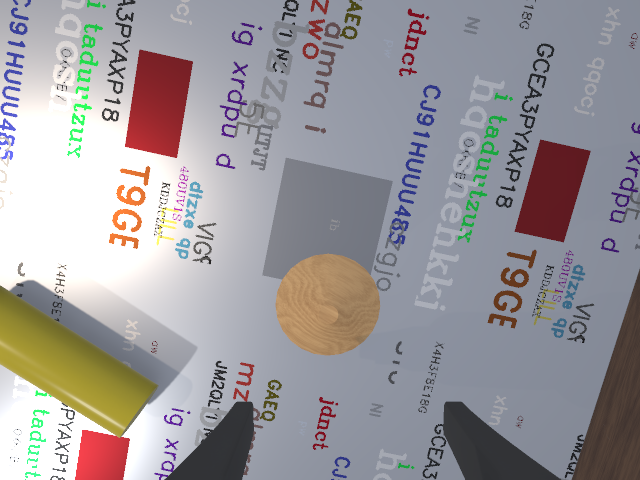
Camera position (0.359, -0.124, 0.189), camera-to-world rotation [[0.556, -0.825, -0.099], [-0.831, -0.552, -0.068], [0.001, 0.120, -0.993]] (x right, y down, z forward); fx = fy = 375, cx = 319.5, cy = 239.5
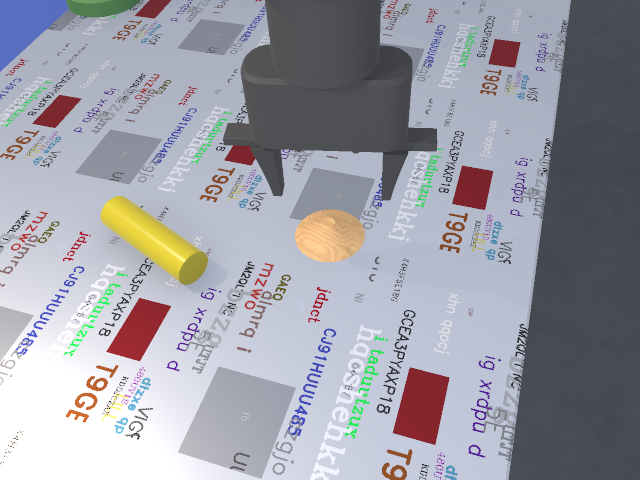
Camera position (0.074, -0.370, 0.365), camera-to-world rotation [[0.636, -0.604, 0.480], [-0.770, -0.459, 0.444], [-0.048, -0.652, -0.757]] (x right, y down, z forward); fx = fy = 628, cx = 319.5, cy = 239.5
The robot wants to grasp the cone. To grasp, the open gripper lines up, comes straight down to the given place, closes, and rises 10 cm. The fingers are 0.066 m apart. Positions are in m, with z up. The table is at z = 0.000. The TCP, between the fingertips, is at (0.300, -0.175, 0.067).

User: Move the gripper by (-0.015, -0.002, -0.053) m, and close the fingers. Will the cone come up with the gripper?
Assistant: No

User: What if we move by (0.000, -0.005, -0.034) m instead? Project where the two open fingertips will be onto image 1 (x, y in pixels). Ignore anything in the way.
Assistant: (276, 377) and (426, 377)

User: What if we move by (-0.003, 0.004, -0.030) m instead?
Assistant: (253, 376) and (408, 375)
